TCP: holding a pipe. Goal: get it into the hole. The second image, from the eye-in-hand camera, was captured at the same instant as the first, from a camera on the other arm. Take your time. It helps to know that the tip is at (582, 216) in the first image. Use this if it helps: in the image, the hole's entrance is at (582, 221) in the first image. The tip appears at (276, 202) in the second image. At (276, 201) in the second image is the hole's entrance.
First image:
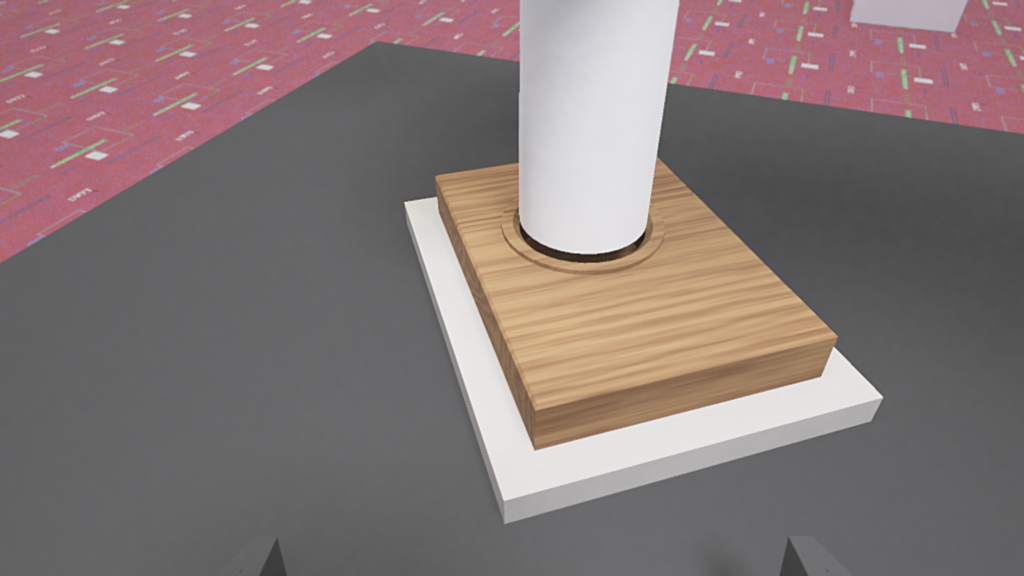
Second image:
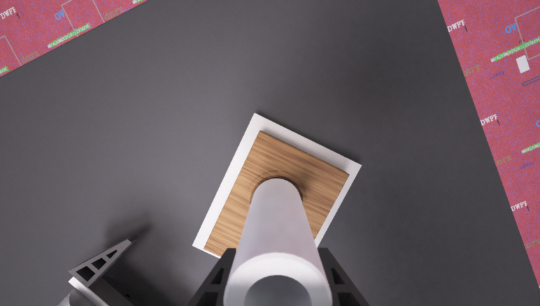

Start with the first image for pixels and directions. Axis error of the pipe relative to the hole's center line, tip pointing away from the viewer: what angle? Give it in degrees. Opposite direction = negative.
0.0
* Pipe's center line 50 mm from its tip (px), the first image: (594, 54)
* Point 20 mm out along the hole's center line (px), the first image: (586, 163)
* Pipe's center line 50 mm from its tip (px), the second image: (276, 228)
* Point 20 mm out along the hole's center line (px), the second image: (276, 210)
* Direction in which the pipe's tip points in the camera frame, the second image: [0.02, -0.13, 0.99]
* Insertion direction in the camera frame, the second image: [0.02, -0.13, 0.99]
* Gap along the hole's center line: 2 mm
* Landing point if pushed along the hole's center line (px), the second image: (276, 201)
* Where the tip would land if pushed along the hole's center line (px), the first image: (582, 221)

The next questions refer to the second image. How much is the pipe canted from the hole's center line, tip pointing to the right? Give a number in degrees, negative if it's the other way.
0.0
